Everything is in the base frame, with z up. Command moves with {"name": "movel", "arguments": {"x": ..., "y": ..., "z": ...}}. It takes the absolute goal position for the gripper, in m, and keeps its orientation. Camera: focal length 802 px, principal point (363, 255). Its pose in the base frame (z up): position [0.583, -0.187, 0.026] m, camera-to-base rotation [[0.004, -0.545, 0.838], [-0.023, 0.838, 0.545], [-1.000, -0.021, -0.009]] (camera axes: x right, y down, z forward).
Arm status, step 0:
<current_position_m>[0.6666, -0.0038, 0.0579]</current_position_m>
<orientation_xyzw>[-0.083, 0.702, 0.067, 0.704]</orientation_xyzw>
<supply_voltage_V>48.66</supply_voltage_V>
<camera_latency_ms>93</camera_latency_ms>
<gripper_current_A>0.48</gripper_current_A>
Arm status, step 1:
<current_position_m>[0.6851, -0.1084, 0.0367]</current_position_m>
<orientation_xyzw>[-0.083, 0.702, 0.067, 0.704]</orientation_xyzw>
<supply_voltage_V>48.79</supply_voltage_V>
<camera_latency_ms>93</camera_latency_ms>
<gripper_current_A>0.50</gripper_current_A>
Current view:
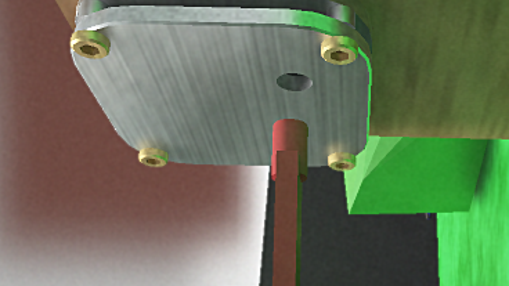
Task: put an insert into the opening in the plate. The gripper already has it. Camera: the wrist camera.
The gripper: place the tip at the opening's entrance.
{"name": "movel", "arguments": {"x": 0.6994, "y": -0.1105, "z": 0.0372}}
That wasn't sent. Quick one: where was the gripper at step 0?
[0.6666, -0.0038, 0.0579]
